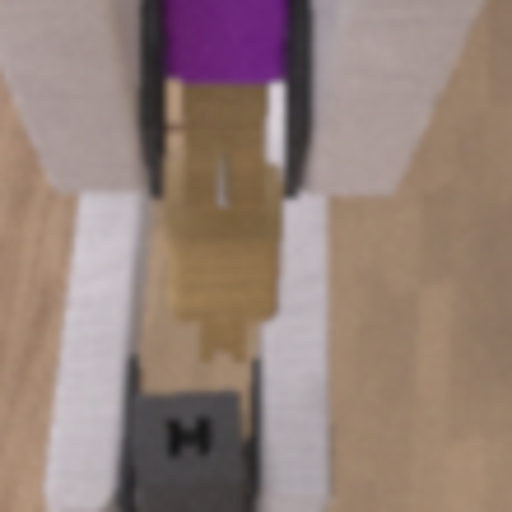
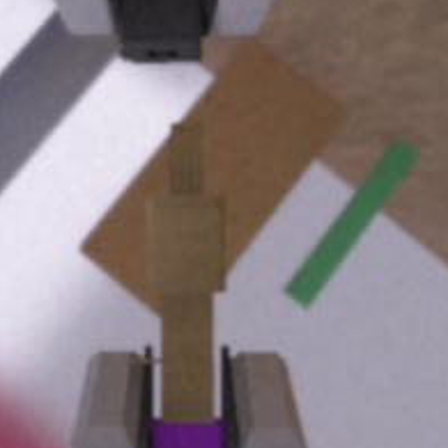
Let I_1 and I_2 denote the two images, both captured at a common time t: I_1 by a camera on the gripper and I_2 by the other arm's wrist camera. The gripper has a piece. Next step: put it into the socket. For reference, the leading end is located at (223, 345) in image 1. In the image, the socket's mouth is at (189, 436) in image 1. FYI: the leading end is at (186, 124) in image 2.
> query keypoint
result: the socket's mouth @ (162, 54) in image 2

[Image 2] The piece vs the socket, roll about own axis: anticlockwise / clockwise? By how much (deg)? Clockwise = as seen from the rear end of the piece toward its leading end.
Can't tell exactly from this view: probably between 16° clockwise and 14° anticlockwise. I'd look again from closer, or from another side.
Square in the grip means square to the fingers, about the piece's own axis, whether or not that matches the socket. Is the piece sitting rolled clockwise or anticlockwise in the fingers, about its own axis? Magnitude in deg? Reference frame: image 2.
Unclear from this view: somewhere between 17° clockwise and 13° anticlockwise. I'd look again from closer, or from another side.
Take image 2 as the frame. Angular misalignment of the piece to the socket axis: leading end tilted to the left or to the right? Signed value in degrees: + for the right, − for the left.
0
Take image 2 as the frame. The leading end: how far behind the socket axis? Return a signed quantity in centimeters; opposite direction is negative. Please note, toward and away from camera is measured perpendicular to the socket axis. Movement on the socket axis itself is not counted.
-0.36
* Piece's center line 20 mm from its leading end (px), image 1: (224, 212)
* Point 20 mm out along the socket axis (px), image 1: (186, 322)
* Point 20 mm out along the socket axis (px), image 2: (162, 191)
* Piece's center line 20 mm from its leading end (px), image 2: (186, 275)
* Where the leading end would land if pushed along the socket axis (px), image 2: (185, 47)
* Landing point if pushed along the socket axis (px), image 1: (222, 406)
